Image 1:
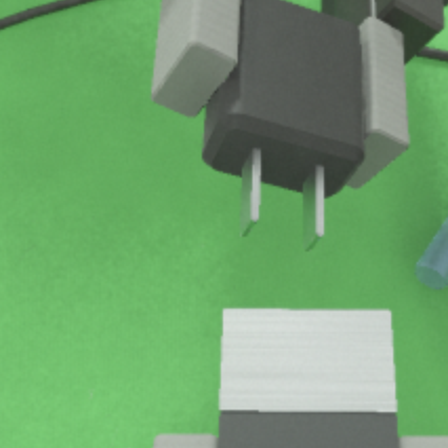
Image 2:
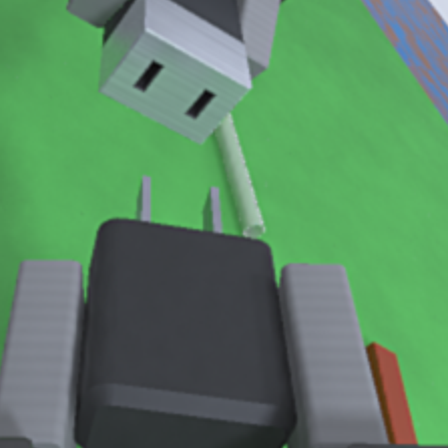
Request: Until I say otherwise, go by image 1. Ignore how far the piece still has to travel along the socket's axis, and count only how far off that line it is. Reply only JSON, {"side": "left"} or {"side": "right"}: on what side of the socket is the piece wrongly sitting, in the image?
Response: {"side": "left"}
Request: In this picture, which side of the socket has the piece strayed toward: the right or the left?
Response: It has strayed toward the left.
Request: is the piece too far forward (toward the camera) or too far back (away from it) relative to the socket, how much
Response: too far back, 6 mm
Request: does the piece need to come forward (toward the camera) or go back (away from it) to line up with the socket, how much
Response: forward, 6 mm
